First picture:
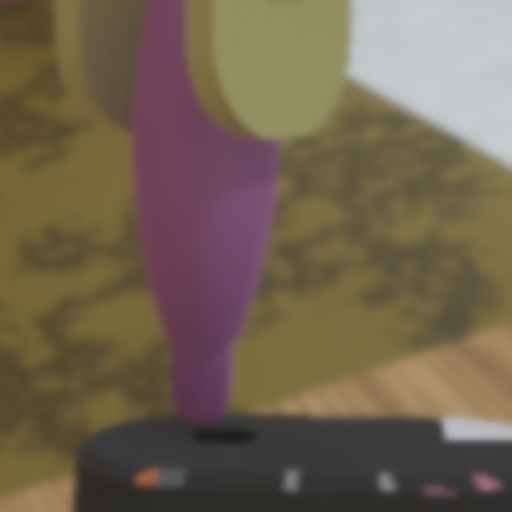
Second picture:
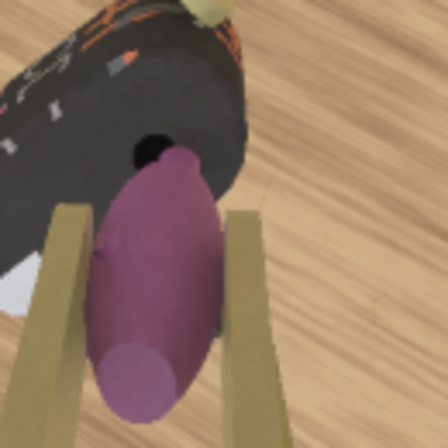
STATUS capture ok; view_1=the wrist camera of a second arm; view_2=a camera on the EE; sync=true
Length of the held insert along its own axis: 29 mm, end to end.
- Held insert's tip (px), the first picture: (200, 416)
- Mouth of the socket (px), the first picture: (224, 435)
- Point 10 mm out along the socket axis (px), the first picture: (227, 255)
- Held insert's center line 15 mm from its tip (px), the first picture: (206, 154)
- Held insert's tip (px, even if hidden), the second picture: (180, 162)
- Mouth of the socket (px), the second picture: (156, 157)
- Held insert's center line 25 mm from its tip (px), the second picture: (144, 341)
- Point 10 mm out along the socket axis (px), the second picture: (150, 223)
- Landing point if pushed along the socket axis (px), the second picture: (180, 158)
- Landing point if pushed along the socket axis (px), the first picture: (200, 430)
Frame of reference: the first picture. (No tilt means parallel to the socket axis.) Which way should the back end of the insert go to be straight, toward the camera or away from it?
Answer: Away from the camera, by 5°.
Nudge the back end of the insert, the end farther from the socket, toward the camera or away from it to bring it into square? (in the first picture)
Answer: Away from it
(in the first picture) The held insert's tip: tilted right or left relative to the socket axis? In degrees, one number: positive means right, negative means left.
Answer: 0
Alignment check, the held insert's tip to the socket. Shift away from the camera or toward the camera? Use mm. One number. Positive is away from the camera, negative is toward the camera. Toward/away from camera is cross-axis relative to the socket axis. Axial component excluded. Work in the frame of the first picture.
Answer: -1.4
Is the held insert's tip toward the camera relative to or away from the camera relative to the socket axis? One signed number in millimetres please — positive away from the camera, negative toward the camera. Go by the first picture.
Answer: 1.4
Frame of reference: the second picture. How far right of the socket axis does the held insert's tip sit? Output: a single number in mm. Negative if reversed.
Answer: 2.0
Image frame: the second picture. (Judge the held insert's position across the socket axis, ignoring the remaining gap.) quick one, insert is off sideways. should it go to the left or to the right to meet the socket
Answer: to the left
